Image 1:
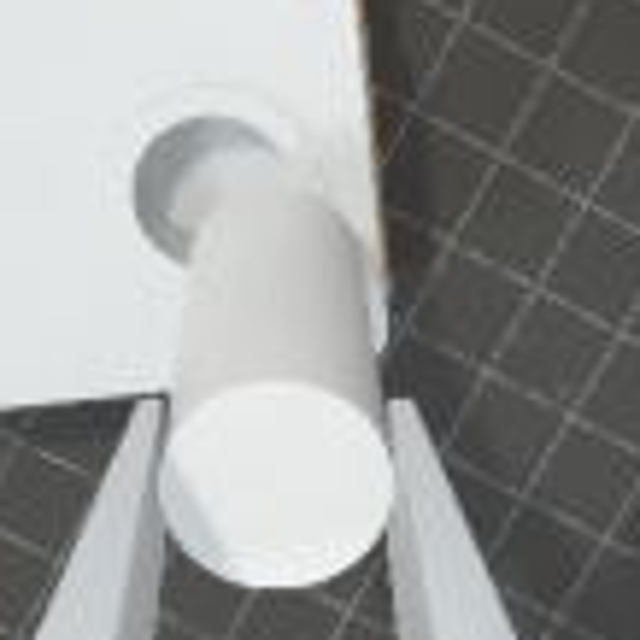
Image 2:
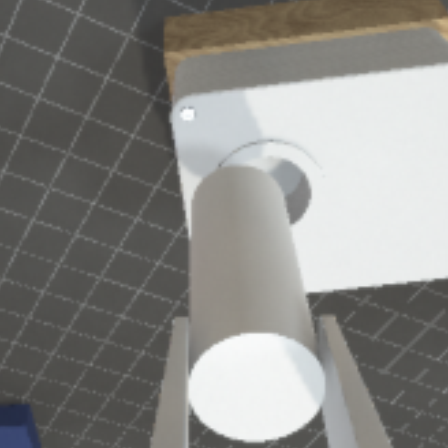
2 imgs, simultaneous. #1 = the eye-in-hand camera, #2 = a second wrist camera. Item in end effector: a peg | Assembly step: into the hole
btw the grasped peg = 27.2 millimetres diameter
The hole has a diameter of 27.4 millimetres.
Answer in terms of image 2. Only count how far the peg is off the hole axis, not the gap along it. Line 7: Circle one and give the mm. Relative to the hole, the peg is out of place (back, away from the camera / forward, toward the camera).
Forward, toward the camera, 7.7 mm

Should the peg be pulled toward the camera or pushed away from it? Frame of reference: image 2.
pushed

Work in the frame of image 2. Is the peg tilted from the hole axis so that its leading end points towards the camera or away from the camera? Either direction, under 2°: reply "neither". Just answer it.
neither

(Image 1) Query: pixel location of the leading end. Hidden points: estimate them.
[276, 267]

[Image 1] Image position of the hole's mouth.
[213, 195]

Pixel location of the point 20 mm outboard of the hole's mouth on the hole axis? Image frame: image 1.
[208, 234]

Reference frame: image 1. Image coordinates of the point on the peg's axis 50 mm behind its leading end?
[276, 403]

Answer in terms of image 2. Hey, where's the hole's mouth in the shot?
[268, 195]

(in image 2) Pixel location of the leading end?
[237, 206]

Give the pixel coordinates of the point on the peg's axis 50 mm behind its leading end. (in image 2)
[249, 316]

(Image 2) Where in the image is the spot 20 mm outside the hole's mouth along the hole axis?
[274, 228]

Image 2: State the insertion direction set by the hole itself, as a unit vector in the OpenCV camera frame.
[-0.01, -0.37, 0.93]

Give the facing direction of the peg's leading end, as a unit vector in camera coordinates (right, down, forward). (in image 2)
[-0.01, -0.37, 0.93]

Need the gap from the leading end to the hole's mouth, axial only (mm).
18.1 mm

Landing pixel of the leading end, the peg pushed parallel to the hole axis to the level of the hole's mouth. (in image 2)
[234, 178]

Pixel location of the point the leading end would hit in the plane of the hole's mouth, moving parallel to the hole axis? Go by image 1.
[276, 230]

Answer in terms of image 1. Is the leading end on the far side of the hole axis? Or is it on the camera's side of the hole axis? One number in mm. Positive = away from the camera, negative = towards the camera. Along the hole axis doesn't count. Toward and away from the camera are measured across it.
5.6

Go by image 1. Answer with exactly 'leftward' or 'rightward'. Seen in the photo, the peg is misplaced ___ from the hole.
rightward
